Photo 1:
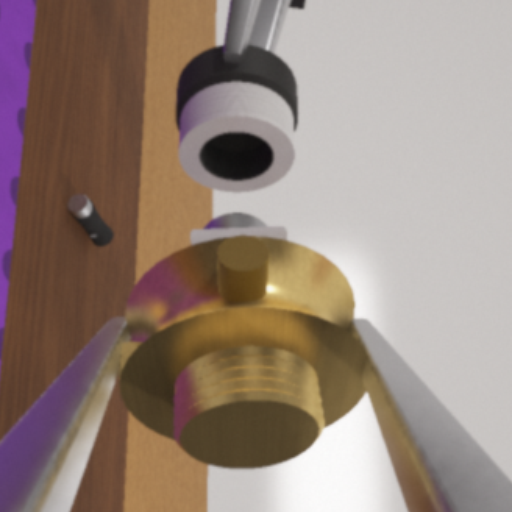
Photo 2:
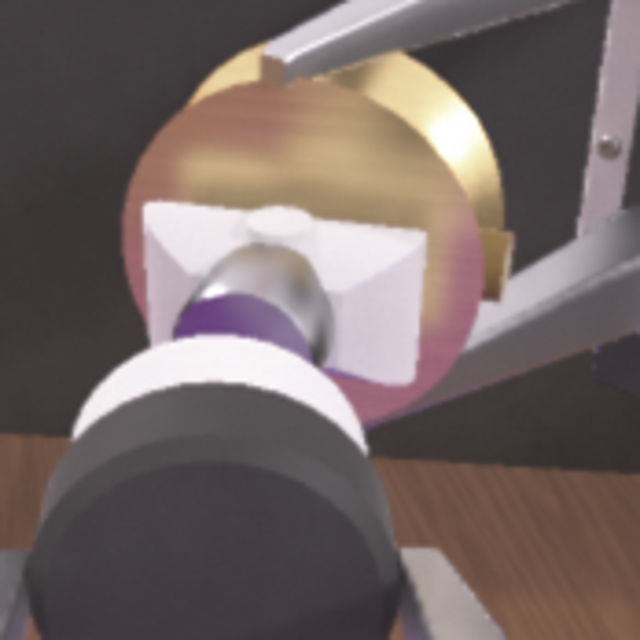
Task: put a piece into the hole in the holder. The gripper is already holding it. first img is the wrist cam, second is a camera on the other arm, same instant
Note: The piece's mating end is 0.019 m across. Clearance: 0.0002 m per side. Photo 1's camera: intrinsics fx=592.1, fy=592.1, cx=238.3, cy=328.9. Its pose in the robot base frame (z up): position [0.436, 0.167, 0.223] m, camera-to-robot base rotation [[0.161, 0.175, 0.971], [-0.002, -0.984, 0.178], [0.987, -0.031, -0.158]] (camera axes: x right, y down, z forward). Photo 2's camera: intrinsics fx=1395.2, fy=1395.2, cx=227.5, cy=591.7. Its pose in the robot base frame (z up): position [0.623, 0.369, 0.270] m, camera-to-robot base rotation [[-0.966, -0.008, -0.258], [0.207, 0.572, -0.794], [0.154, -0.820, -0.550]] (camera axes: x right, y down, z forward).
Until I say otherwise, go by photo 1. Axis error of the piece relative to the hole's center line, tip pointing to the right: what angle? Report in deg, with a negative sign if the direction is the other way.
-3
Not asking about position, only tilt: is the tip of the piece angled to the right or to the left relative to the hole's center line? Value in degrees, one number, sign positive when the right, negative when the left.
-3
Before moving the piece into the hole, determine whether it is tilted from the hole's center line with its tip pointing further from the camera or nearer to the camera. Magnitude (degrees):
further, 16°
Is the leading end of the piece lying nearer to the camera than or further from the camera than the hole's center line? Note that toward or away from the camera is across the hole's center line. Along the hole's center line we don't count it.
nearer
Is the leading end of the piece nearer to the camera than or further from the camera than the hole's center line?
nearer
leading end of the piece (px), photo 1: (235, 240)
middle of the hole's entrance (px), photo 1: (236, 157)
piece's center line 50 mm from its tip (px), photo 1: (247, 410)
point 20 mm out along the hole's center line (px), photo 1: (236, 219)
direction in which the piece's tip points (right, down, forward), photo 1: [-0.05, -0.77, 0.63]
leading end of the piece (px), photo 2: (241, 359)
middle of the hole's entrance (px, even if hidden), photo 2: (218, 472)
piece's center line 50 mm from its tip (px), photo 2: (336, 200)
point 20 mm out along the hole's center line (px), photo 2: (221, 386)
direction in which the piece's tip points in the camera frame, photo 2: [-0.29, 0.60, -0.74]
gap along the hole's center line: 27.8 mm
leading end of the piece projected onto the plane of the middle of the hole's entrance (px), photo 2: (239, 474)
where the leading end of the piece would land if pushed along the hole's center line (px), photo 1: (235, 152)
